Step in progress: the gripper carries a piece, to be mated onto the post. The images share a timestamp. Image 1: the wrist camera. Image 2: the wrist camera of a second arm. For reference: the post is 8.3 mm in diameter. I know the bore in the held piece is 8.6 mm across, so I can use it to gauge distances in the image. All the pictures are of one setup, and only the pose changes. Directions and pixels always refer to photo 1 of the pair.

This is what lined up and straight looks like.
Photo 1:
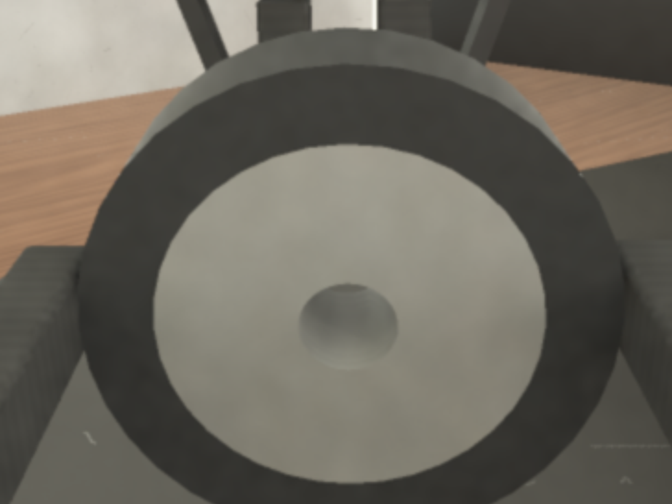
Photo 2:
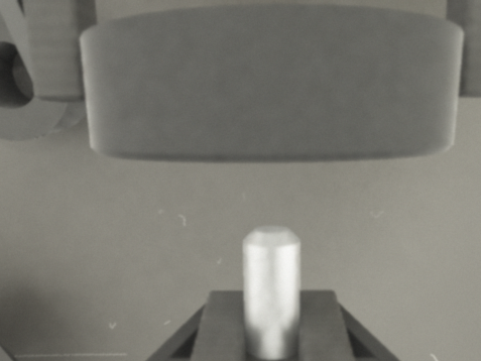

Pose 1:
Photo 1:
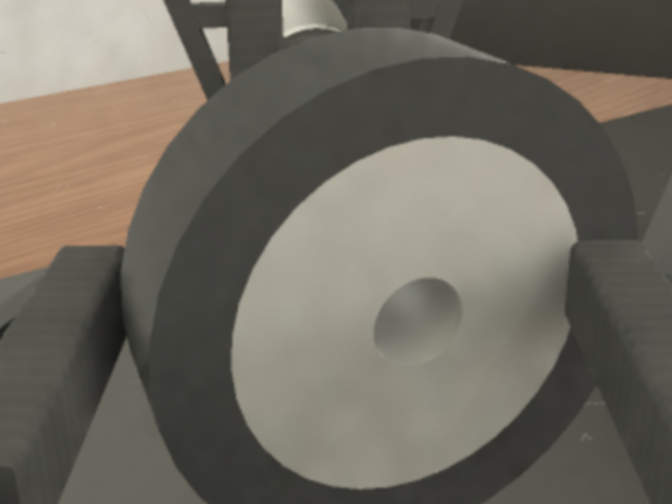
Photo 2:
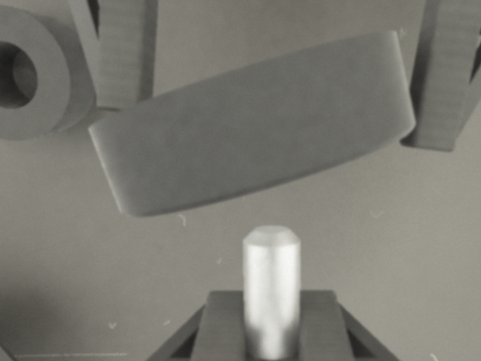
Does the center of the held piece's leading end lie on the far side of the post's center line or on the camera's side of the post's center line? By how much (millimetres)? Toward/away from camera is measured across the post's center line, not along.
9 mm to the far side

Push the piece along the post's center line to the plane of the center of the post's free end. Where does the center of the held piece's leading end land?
(345, 225)

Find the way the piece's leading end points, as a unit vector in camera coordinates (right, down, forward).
[-0.37, -0.31, 0.88]

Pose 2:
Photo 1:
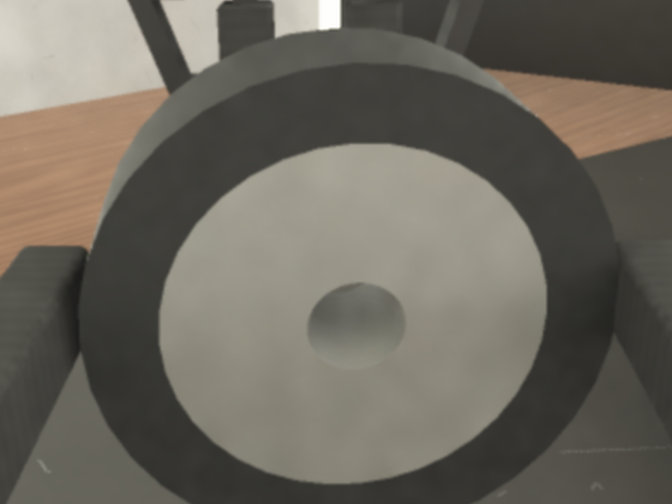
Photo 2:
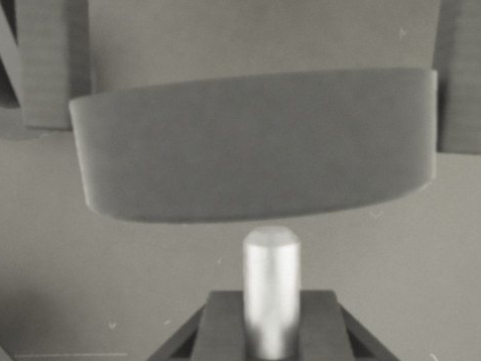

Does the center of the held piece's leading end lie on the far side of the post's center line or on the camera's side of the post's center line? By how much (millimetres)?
1 mm to the far side

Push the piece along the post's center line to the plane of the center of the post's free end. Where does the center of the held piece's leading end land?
(333, 230)

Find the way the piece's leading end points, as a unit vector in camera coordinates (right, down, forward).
[-0.10, -0.35, 0.93]

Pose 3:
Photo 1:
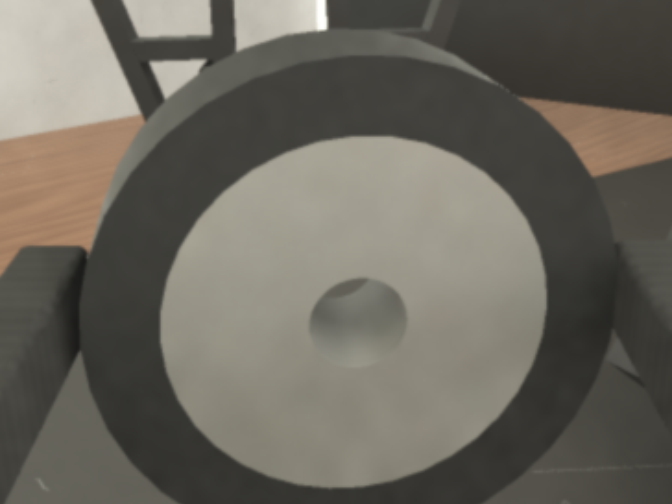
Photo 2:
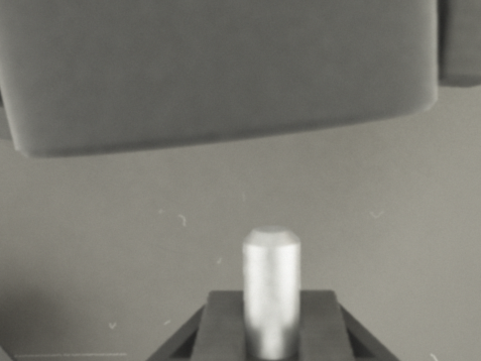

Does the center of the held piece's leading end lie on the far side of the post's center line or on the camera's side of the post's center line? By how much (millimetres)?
8 mm to the camera's side

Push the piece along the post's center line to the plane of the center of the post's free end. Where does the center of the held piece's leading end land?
(327, 203)

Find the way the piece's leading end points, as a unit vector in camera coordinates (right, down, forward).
[-0.13, -0.30, 0.94]

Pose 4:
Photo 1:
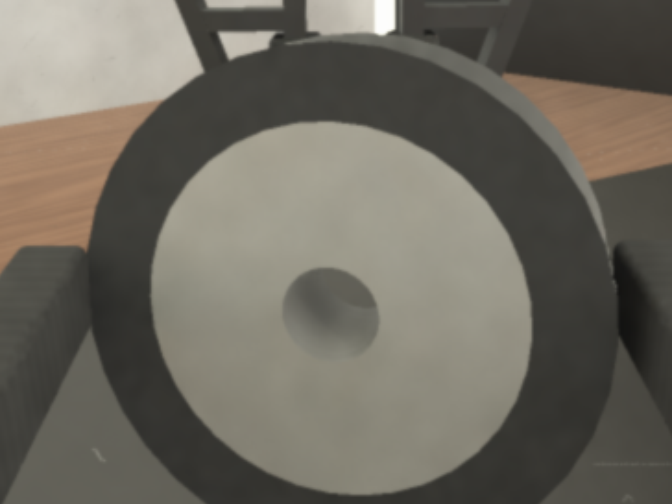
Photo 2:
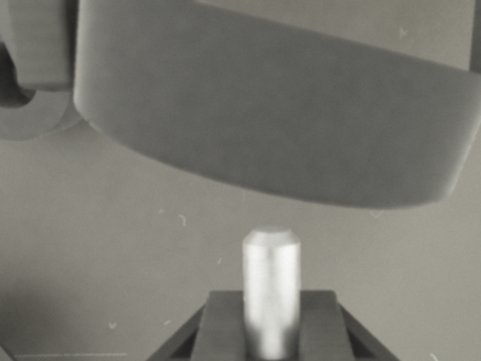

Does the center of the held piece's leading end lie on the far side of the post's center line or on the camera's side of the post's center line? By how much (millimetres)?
4 mm to the camera's side

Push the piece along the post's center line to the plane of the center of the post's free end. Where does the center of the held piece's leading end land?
(360, 212)

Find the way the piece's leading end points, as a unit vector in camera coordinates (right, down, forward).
[0.27, -0.19, 0.94]

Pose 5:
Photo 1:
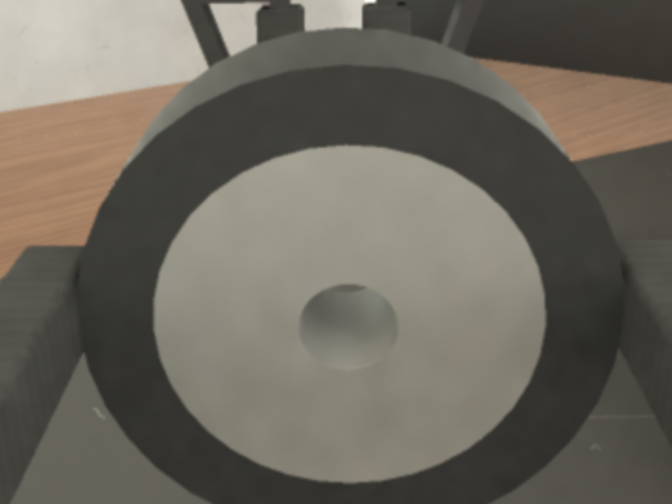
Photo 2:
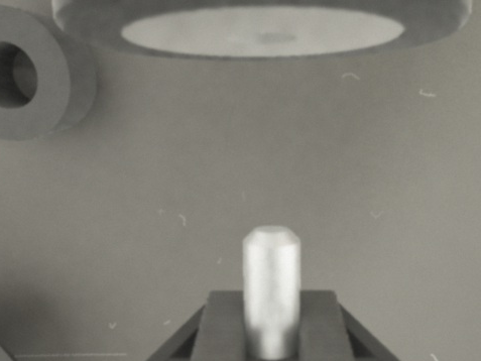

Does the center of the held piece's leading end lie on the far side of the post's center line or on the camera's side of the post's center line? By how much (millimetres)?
4 mm to the camera's side

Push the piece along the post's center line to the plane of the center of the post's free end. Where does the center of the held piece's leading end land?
(343, 162)

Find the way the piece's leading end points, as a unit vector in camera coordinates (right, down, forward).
[0.02, -0.37, 0.93]
